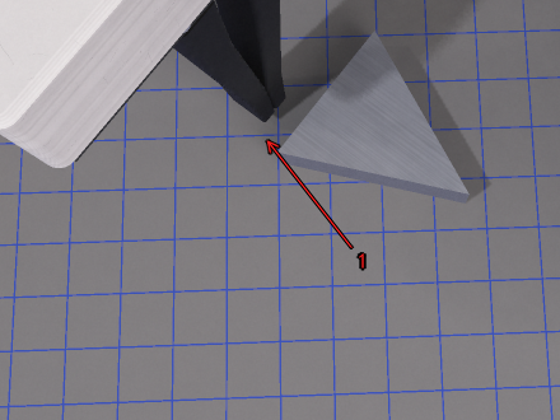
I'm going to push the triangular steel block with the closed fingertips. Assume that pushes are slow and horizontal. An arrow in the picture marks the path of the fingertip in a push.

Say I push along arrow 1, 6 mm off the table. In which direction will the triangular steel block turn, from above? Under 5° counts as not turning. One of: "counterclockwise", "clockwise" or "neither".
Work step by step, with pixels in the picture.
The push goes from (351, 247) to (268, 141).
In the picture, it goes mostly up.
The center of mass is at (373, 130).
The push's line passes left of the center of mass.
Pushing up, left of the center of mass, turns it clockwise.
Answer: clockwise
